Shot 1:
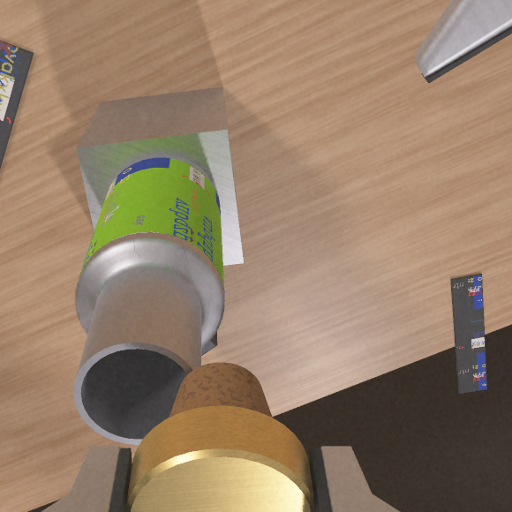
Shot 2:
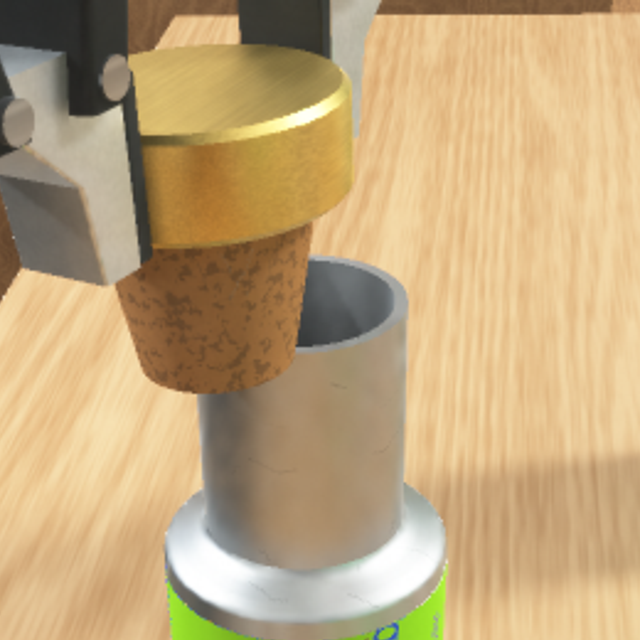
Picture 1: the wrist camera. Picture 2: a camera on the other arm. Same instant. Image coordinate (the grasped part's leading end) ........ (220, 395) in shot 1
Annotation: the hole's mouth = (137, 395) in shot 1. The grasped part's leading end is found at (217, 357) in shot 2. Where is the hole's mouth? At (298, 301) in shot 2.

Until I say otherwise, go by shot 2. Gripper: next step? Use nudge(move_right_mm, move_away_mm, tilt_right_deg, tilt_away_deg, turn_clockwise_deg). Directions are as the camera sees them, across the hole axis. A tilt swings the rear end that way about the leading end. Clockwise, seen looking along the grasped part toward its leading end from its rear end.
nudge(11.4, 16.6, 1, -2, 0)
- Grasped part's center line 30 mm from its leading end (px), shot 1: (220, 499)
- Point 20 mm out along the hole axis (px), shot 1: (129, 457)
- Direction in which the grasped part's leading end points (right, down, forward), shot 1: [0.00, -0.43, 0.90]
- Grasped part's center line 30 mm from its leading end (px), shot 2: (198, 134)
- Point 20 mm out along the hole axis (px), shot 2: (295, 165)
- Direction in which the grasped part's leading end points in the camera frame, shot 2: [0.08, 0.82, 0.57]
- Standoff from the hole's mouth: 0.6 mm
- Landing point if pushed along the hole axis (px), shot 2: (217, 362)
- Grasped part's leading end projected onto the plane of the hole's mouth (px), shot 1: (220, 394)
